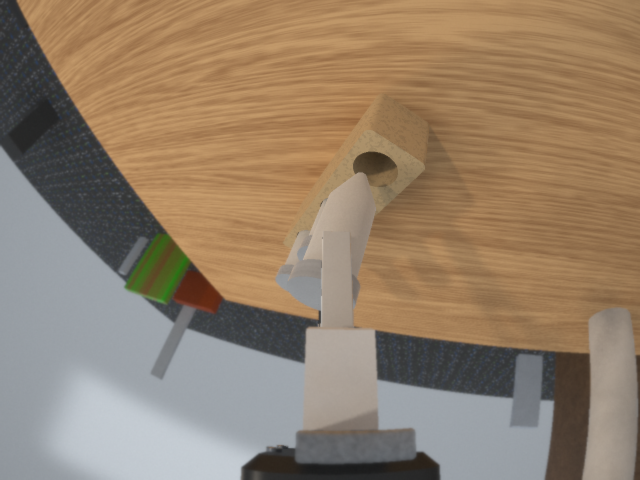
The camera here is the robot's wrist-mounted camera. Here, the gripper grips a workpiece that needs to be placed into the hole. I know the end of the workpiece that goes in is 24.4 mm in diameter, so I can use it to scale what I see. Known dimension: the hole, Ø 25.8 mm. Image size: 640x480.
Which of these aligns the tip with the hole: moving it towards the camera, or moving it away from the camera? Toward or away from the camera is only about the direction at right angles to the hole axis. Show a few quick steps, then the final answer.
Tip at [361, 176], hole at [375, 170]
Gap along the axis ≈ 10.1 mm
Pushed straight in, it lands at [365, 165]
Its miss has a component of 1.7 px towards the camera
Scale that way ≈ 1.34 px/mm
Offset = 1.7 / 1.34 = 1.3 mm
=> away
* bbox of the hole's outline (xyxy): [353, 151, 398, 187]
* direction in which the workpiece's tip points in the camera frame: [0.30, -0.78, 0.55]
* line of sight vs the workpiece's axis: 43°
